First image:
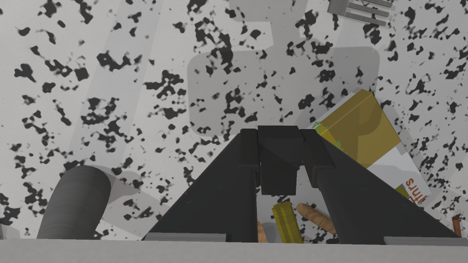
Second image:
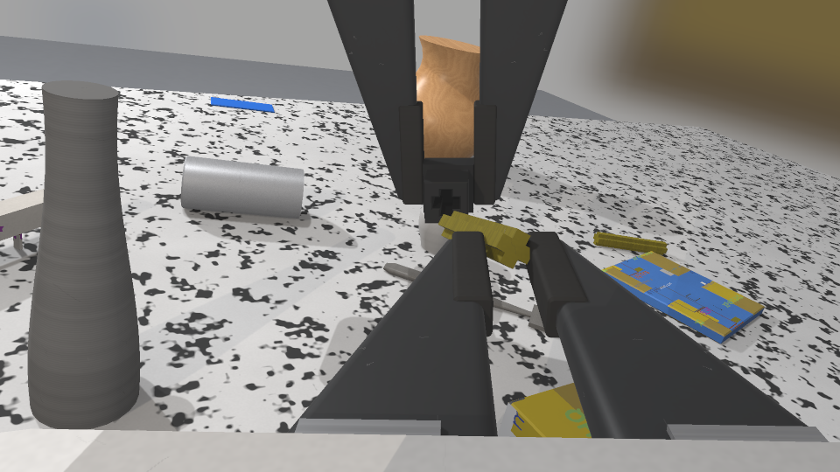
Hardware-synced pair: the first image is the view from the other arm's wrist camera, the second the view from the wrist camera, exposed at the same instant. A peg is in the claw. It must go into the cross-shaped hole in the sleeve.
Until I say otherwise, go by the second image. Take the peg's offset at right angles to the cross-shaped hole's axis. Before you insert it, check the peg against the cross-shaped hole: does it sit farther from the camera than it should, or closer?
Farther
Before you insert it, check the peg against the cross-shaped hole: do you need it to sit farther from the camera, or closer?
Closer
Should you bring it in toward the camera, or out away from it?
In toward the camera
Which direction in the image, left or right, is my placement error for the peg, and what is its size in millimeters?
Right, 3 mm
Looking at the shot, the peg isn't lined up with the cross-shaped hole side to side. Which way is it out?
Right
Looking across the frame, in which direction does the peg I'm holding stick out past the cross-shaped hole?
To the right.
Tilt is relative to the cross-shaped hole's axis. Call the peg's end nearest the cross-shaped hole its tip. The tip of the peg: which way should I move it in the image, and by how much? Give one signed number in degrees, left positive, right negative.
-16°
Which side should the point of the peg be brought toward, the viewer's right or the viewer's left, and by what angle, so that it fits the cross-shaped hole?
The viewer's right, 16°
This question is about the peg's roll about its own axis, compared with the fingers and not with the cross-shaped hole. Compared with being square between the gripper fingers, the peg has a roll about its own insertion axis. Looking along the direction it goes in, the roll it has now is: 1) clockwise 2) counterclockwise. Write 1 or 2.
1
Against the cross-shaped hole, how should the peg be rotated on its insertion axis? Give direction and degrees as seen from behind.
Anticlockwise 31°
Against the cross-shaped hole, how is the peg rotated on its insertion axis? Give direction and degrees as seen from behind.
Clockwise 31°
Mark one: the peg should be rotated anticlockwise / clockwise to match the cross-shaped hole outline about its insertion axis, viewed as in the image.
anticlockwise
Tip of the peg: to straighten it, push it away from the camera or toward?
Toward
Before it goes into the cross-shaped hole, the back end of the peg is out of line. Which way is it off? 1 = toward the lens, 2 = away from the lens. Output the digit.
1
